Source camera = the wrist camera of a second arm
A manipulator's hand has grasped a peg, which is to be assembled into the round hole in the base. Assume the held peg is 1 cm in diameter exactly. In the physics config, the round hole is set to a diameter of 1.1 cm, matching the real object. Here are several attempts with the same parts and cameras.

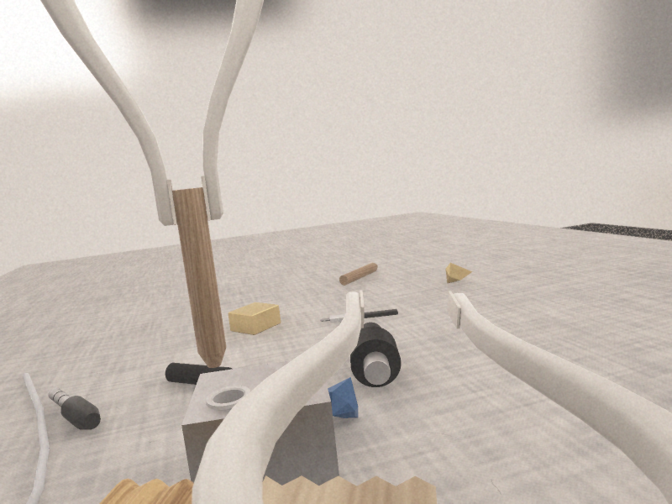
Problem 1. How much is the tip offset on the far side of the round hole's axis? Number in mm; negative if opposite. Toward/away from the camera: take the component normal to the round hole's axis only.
2.3
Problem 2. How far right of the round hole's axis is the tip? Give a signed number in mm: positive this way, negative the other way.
-3.2
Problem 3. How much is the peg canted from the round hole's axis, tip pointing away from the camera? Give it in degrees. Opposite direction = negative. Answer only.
0.0
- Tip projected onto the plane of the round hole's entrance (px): [219, 394]
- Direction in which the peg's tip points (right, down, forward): [0.10, 0.98, 0.17]
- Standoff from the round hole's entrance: 11.2 mm

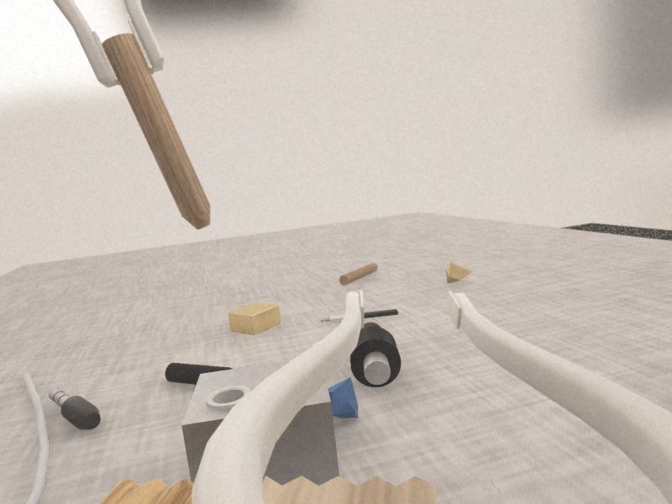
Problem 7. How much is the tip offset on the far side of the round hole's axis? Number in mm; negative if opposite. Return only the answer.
-0.1
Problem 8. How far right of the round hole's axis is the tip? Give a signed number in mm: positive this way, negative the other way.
0.1
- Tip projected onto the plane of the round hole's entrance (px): [228, 395]
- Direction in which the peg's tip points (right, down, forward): [0.36, 0.91, 0.22]
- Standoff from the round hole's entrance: 60.9 mm

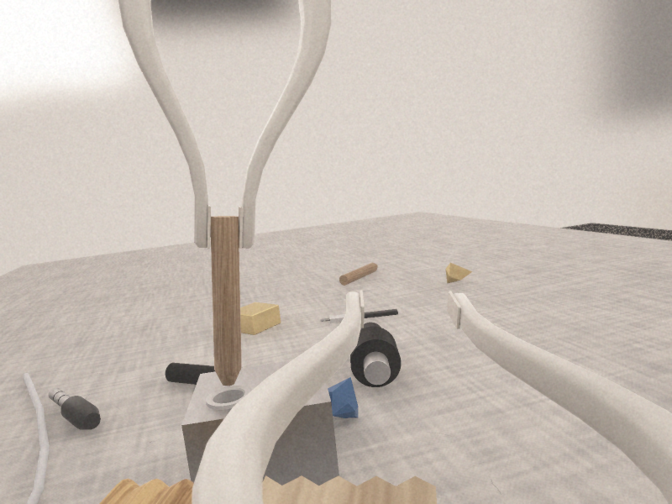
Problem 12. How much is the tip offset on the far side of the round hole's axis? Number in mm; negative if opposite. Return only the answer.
9.4
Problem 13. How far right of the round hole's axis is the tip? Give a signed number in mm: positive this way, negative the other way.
0.6
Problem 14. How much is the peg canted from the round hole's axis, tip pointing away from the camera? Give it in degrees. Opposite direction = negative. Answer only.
-1.5
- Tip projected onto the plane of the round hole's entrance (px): [228, 384]
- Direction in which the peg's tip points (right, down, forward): [0.00, 0.99, 0.11]
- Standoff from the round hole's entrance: 0.4 mm

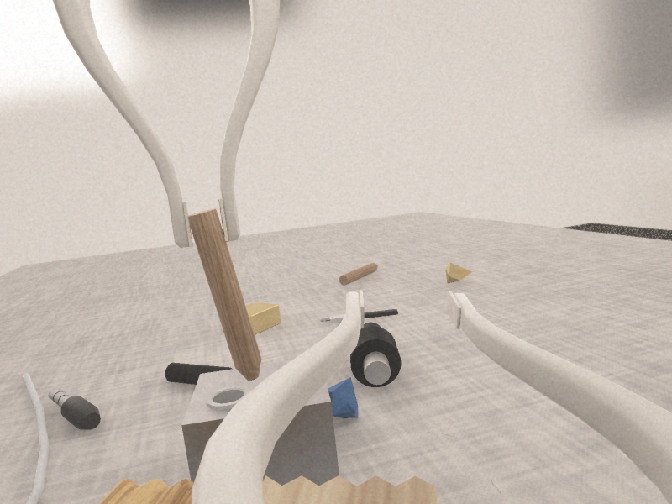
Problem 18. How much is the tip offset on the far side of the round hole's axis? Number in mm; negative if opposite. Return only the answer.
3.2
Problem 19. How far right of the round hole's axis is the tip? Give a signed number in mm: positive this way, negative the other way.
9.5
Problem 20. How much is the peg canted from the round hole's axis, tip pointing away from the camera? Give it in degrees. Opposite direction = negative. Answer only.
0.5
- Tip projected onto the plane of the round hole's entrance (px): [254, 386]
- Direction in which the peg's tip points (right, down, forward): [0.24, 0.95, 0.21]
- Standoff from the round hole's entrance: 3.6 mm

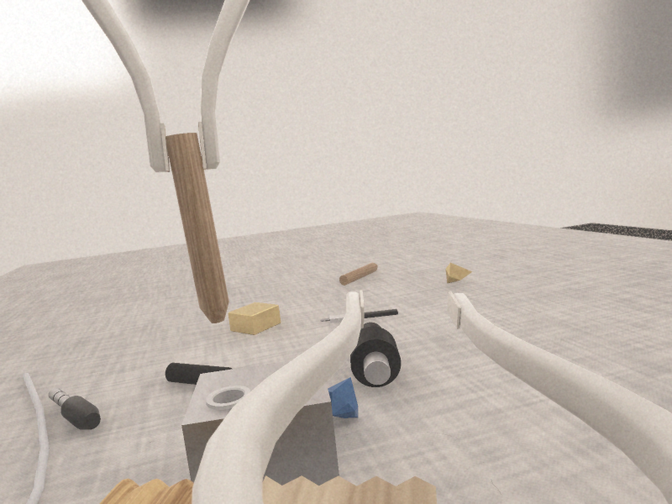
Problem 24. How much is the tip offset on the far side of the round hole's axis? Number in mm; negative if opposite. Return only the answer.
-2.4
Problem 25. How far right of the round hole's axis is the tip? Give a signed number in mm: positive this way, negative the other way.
0.1
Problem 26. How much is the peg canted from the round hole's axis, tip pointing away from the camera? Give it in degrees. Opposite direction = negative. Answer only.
0.4
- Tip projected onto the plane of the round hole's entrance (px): [229, 398]
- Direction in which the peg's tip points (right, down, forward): [0.14, 0.97, 0.18]
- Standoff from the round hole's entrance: 28.5 mm

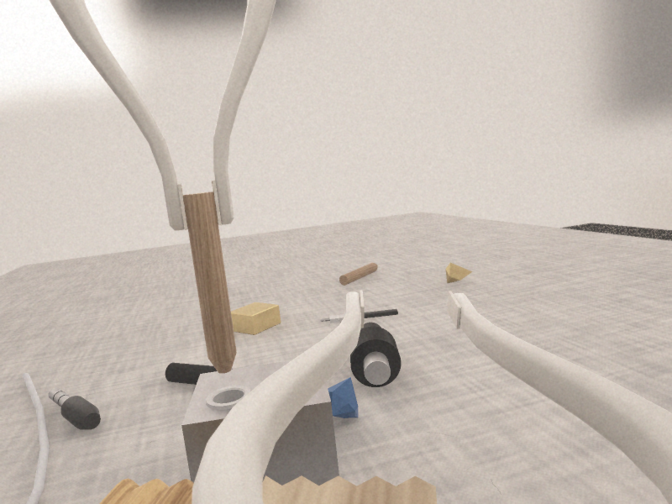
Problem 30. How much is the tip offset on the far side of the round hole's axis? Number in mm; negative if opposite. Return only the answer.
0.0
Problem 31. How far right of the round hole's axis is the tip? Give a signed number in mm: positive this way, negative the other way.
0.0
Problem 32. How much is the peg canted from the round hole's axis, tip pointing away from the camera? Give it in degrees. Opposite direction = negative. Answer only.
0.0
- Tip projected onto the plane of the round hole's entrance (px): [228, 395]
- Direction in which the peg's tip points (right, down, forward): [0.10, 0.98, 0.17]
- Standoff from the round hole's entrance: 9.4 mm
